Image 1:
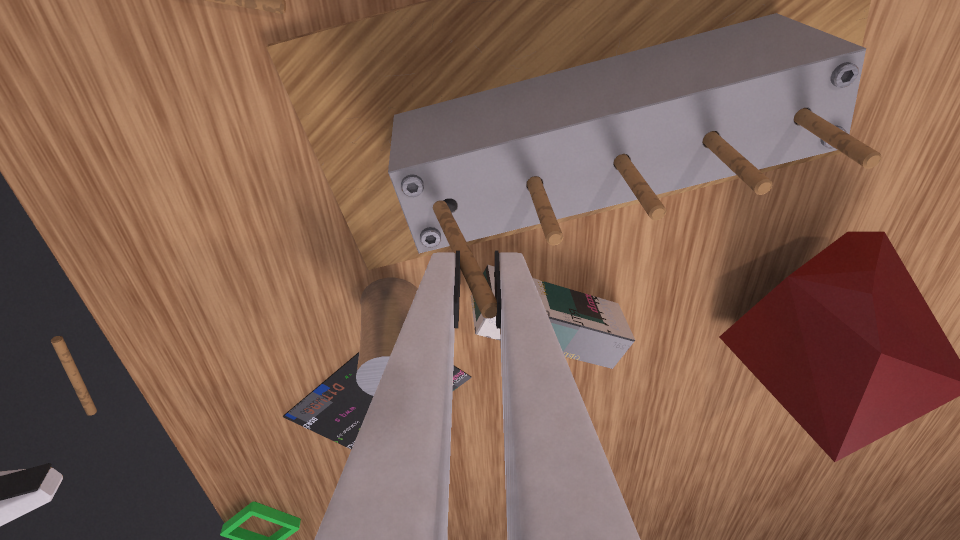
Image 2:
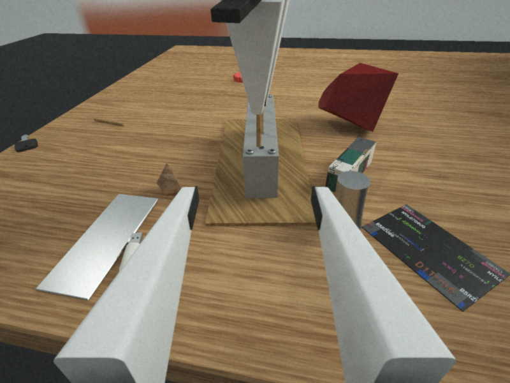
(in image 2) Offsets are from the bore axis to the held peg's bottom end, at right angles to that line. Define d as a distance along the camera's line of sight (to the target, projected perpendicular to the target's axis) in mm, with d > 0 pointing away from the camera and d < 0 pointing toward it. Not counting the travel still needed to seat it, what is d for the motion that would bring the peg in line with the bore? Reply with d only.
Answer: 2.5
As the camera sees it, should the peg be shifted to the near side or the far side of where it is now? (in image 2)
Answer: the far side
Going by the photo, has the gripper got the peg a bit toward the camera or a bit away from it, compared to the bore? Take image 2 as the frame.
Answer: A bit toward the camera, 2.5 mm.
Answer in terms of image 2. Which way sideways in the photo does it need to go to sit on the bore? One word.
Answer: right
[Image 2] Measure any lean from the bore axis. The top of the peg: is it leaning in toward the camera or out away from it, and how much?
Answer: Out away from the camera, 11 degrees
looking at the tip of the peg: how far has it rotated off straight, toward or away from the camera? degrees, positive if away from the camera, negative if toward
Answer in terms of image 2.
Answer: -11°
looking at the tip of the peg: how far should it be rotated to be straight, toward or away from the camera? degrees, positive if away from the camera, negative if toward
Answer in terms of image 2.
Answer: +11°
